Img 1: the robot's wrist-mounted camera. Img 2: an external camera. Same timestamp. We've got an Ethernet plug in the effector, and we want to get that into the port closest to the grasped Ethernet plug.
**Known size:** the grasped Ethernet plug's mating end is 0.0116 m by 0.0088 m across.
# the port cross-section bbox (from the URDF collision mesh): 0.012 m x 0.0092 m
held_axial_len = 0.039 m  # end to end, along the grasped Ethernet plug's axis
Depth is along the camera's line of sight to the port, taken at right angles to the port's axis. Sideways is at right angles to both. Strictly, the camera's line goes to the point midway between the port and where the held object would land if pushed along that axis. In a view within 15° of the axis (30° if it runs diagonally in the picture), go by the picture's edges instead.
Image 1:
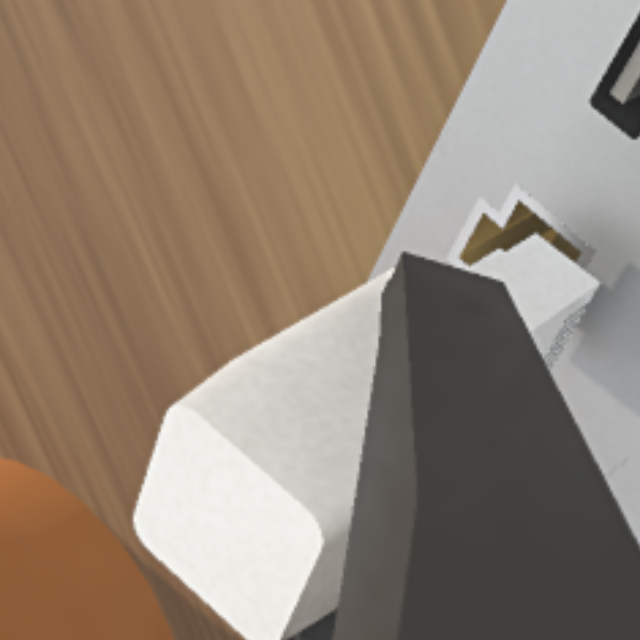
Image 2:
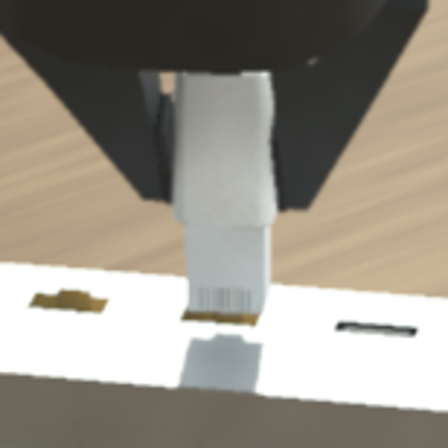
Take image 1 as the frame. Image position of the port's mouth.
(520, 277)

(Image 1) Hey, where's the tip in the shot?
(541, 309)

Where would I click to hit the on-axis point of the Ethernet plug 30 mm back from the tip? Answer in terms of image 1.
(308, 470)

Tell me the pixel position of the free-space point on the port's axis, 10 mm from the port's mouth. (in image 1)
(454, 318)

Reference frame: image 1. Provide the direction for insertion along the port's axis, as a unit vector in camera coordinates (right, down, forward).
[0.57, -0.39, 0.73]

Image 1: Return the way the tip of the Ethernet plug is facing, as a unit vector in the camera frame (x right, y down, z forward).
[0.57, -0.40, 0.72]

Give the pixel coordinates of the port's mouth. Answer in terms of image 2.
(221, 316)

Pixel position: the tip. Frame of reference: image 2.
(228, 303)

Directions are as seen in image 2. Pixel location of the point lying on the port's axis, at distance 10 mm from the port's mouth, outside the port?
(221, 254)

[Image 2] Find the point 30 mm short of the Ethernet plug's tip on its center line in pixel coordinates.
(227, 114)

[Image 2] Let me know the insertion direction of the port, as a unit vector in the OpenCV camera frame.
[0.03, 0.91, 0.40]

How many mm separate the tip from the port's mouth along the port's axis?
3.9 mm

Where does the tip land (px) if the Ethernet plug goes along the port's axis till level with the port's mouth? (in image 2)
(227, 328)

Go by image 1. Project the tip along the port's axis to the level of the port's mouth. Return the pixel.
(565, 293)

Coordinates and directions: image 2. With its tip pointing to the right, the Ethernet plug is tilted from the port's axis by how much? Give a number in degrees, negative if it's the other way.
1

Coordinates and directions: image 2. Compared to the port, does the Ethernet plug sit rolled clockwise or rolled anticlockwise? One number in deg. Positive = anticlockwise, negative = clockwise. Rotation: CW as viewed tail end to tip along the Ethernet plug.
3

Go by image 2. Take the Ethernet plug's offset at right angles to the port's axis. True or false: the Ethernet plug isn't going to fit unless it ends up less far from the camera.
False
